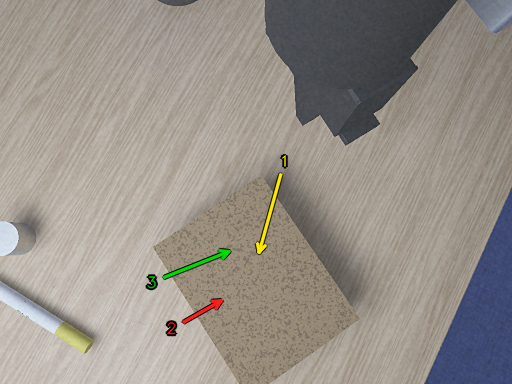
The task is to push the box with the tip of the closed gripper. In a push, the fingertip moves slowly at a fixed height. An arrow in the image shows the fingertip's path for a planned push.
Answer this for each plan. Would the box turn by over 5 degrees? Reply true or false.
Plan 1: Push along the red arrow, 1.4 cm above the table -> false
